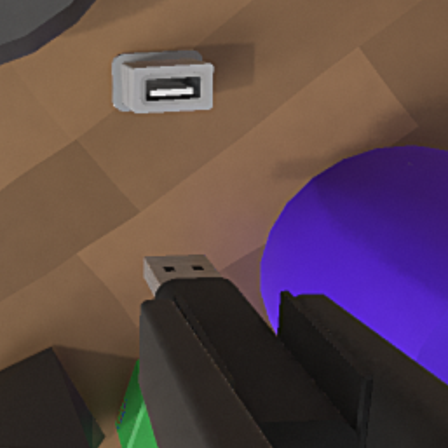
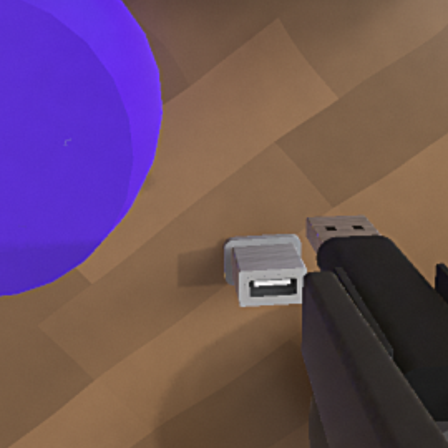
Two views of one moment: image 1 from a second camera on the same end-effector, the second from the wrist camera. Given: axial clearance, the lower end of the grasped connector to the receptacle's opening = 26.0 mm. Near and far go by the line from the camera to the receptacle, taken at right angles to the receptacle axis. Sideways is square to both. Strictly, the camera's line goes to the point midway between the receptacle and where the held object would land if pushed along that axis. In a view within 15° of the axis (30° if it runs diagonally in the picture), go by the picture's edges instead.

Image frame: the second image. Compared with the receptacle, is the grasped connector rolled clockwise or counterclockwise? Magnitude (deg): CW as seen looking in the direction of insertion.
Clockwise, 0.9°

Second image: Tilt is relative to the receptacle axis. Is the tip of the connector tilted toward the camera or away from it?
away

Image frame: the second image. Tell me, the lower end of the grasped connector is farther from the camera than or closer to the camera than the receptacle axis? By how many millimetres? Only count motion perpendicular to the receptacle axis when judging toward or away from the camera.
Closer, 25.4 mm

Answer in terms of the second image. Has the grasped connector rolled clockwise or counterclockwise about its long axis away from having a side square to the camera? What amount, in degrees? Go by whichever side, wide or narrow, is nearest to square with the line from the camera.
Clockwise, 33.1°

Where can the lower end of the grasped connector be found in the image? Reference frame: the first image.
(173, 265)

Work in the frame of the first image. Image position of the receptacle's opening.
(173, 88)

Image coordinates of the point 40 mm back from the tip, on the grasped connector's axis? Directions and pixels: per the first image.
(269, 409)

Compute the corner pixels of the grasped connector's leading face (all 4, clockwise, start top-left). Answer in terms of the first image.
(143, 256), (204, 253), (203, 274), (143, 276)

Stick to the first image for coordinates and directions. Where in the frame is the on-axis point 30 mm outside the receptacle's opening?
(222, 113)

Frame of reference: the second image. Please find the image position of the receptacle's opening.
(273, 287)

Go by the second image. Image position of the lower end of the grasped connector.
(335, 225)

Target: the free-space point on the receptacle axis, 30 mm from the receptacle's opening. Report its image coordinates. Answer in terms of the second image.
(303, 368)

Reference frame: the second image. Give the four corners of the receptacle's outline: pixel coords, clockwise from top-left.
(249, 280), (296, 277), (296, 294), (249, 297)

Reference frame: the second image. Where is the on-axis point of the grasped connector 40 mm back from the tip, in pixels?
(427, 357)

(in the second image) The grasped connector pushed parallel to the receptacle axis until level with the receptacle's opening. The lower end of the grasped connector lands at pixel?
(301, 177)

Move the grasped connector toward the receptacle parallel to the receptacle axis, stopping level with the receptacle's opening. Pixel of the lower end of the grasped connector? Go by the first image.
(141, 217)
